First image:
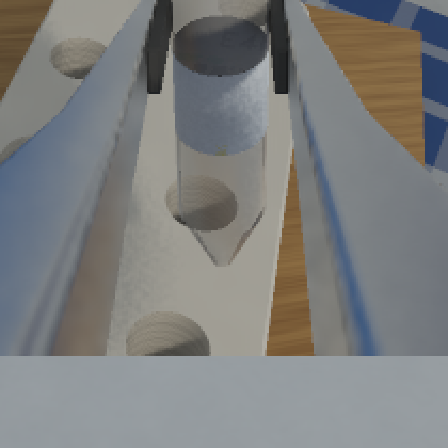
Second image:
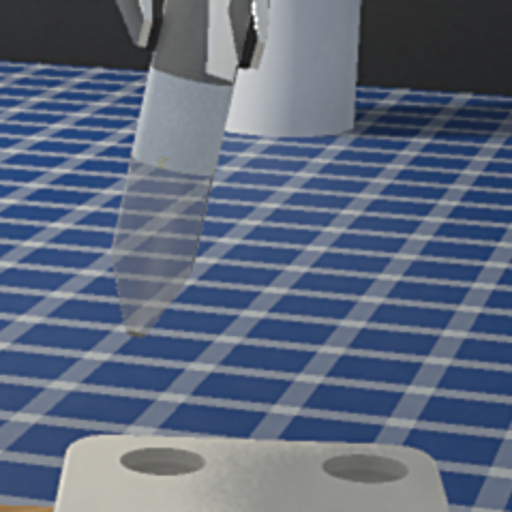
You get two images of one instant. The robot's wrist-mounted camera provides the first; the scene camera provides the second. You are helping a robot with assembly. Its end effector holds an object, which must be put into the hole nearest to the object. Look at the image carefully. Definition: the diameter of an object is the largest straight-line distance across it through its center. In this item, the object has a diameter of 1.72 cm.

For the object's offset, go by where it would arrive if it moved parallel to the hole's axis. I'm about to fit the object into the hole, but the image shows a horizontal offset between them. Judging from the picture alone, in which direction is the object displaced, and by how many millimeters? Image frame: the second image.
Left, 6.5 mm.
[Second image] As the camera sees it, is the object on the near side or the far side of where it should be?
the near side
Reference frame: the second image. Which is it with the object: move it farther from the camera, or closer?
Move it farther from the camera, 1.6 mm.
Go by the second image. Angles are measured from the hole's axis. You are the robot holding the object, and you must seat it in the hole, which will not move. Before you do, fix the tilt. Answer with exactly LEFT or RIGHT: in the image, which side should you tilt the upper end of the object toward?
LEFT
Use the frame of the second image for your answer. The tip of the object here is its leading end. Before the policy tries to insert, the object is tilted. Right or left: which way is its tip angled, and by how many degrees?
Left, 11 degrees
